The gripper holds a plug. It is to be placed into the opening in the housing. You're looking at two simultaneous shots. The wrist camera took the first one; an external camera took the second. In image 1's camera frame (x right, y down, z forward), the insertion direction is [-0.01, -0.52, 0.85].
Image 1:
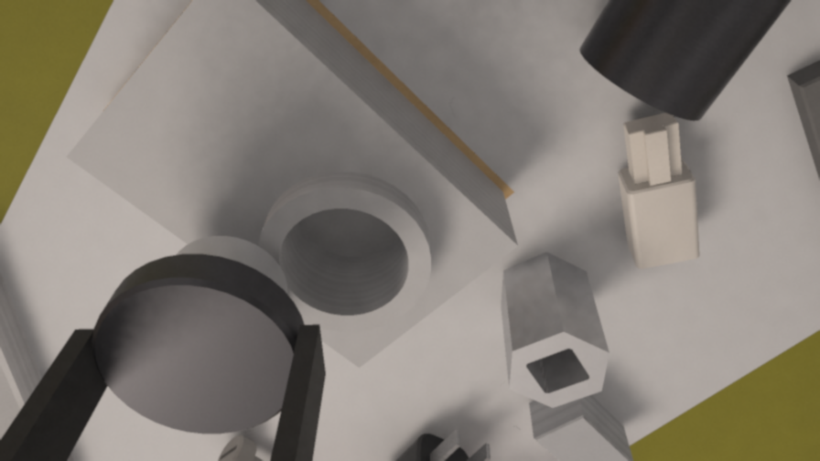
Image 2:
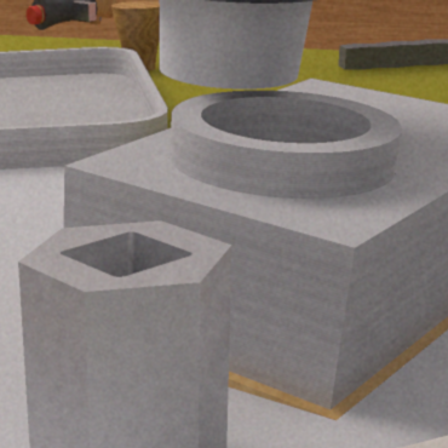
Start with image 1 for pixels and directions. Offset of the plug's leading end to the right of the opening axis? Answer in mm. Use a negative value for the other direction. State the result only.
-24

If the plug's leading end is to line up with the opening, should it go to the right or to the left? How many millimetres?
Right, 24 mm

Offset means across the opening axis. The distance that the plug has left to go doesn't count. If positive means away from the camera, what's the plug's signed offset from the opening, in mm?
+13 mm

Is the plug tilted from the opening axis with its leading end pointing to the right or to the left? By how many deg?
0°
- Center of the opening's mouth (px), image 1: (344, 264)
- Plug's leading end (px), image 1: (228, 285)
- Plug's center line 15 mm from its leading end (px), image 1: (212, 327)
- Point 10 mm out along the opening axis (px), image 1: (340, 290)
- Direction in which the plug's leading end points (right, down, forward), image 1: [-0.01, -0.51, 0.86]
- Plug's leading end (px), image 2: (228, 71)
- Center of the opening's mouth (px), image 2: (285, 118)
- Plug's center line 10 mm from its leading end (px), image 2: (233, 20)
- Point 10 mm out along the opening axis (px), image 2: (291, 62)
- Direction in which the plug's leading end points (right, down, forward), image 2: [-0.02, 0.89, 0.46]
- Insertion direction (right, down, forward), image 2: [-0.01, 0.89, 0.45]
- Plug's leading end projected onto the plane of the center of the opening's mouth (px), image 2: (227, 81)
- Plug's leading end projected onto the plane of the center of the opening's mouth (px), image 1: (230, 280)
